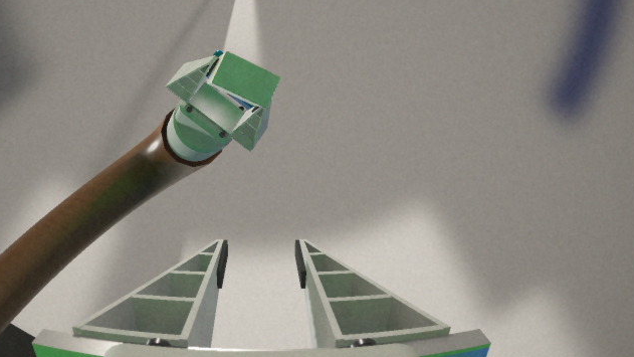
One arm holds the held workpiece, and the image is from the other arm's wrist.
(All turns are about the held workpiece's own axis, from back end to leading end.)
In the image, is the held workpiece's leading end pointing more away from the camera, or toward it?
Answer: Toward
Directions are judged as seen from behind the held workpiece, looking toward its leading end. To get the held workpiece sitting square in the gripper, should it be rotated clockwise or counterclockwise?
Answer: Counterclockwise
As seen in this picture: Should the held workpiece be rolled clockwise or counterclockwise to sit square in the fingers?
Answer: Clockwise
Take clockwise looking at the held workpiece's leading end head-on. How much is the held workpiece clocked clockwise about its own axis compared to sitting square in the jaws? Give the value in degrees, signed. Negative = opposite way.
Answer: -13
